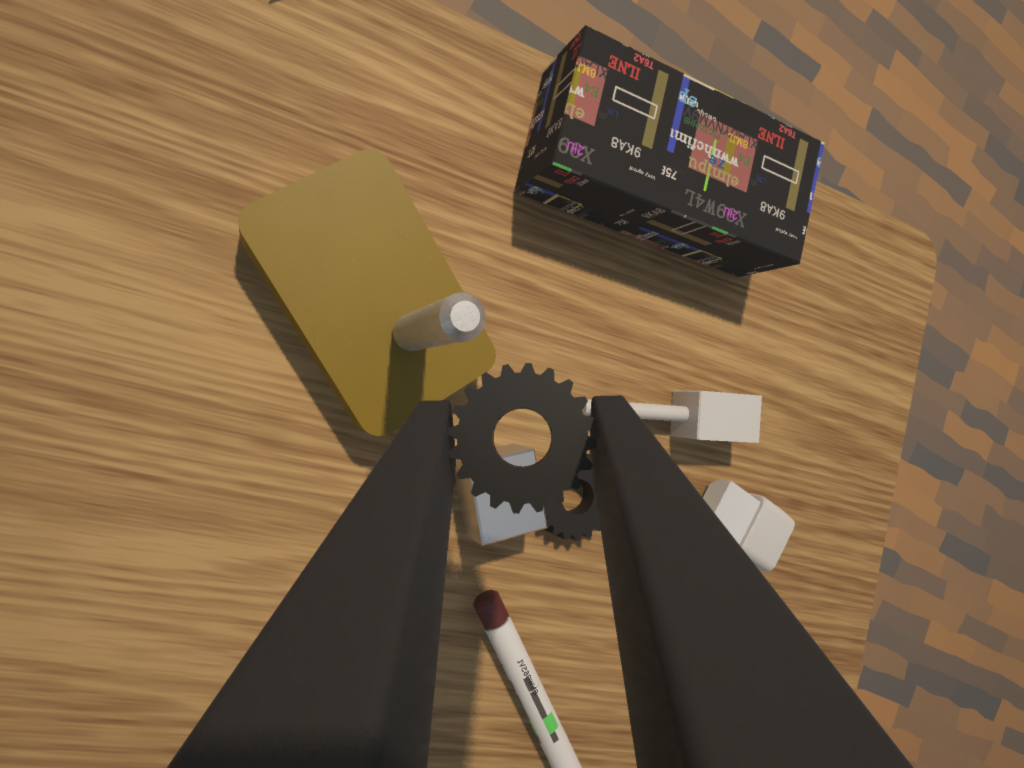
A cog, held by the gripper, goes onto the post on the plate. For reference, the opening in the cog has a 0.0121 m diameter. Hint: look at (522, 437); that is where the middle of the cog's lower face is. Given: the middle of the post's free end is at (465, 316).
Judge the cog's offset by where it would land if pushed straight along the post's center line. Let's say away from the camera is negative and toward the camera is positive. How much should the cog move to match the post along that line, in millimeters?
+10 mm

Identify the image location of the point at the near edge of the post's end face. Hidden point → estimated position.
(450, 315)

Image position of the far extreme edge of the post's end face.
(480, 316)

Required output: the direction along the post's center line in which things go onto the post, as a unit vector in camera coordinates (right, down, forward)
[-0.35, -0.01, 0.93]

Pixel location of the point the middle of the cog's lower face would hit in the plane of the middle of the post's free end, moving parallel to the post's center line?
(510, 434)

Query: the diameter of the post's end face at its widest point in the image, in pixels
31 px

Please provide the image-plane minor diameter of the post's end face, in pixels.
29 px

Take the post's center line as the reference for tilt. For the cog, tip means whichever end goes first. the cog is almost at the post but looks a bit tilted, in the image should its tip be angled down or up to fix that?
its tip should be angled up.

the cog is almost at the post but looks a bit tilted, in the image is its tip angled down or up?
its tip is angled down.

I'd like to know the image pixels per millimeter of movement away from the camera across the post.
4.4

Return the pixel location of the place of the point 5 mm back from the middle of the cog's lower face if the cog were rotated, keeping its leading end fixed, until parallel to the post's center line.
(531, 439)

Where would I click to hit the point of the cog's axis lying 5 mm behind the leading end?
(522, 437)

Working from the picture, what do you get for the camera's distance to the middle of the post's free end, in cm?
14.6 cm

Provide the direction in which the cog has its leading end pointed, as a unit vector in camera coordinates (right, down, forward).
[0.02, 0.08, 1.00]

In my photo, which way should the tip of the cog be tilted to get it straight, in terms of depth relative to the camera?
Toward the camera

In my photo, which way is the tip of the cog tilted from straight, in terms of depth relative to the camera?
Away from the camera
